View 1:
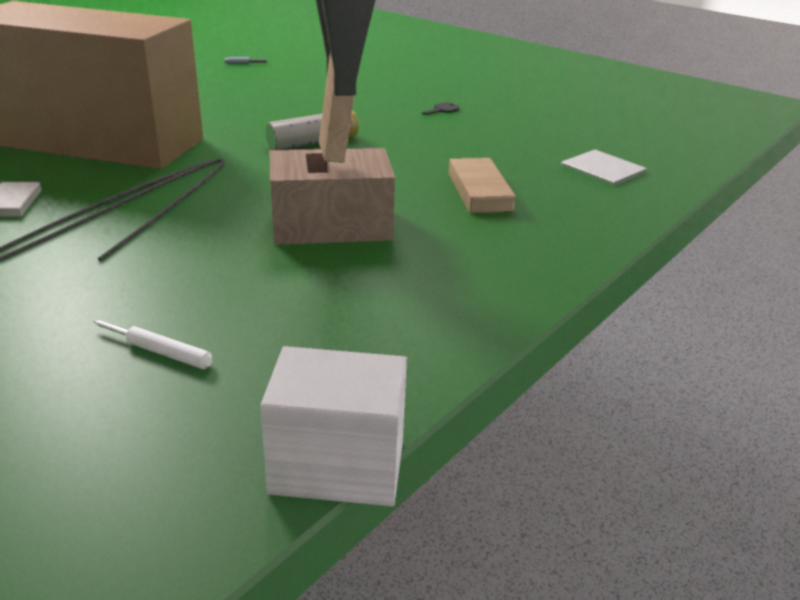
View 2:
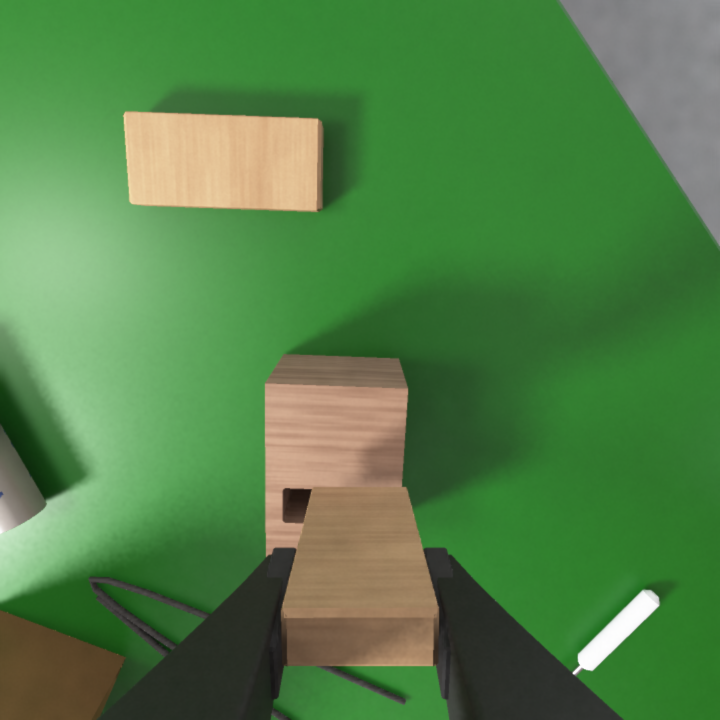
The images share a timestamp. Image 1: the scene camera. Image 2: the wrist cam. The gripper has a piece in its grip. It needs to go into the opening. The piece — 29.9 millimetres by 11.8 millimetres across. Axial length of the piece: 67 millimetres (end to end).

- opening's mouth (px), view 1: (317, 162)
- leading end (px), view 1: (331, 153)
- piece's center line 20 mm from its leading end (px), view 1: (335, 119)
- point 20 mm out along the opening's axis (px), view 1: (316, 130)
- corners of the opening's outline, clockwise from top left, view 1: (305, 153), (326, 152), (330, 172), (307, 173)
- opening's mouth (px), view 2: (328, 507)
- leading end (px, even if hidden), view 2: (359, 503)
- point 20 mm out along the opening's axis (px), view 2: (324, 541)
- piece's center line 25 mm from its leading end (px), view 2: (359, 539)
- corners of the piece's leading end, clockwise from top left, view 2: (314, 487), (404, 487), (404, 518), (315, 519)
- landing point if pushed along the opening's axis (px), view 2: (359, 488)
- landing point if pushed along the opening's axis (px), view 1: (331, 169)

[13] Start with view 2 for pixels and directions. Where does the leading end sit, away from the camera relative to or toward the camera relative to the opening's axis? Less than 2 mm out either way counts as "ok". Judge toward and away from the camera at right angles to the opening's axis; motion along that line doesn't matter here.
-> toward

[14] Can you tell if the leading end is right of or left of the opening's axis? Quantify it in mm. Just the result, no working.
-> right, 10 mm

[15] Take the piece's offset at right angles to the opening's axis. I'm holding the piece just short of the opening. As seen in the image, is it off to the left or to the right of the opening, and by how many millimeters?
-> To the right, 10 mm

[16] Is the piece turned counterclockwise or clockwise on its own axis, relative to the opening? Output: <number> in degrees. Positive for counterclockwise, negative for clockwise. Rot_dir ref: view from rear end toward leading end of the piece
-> +2

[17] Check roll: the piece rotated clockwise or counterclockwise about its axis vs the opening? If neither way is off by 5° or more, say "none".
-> none

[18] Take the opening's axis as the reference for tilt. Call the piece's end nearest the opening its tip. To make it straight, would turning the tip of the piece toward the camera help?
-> Yes

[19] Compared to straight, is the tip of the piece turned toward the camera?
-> No
